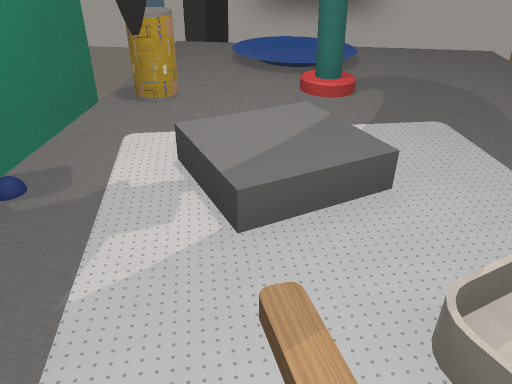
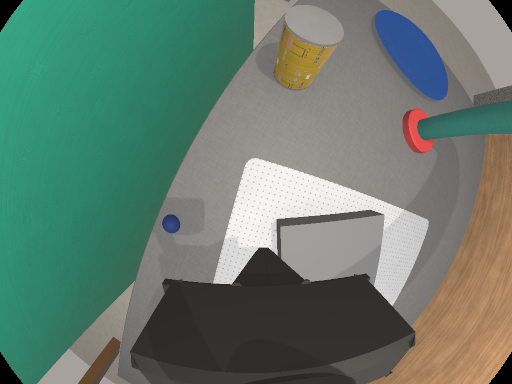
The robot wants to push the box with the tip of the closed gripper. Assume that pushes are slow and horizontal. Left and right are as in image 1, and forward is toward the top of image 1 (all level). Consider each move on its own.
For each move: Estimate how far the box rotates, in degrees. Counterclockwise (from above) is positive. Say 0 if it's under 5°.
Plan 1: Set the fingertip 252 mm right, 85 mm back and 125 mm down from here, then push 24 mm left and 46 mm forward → 8
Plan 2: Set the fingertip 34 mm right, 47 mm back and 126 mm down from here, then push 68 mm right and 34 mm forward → -14
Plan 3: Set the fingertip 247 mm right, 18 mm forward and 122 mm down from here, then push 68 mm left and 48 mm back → -13
